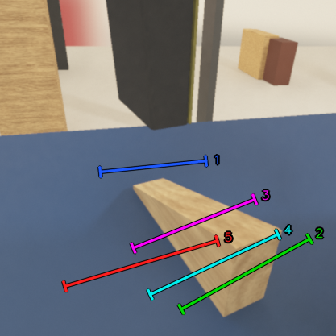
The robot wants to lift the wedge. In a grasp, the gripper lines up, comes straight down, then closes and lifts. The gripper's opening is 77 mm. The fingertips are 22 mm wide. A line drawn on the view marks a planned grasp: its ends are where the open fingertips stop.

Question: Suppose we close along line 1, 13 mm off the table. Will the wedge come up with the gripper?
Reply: No
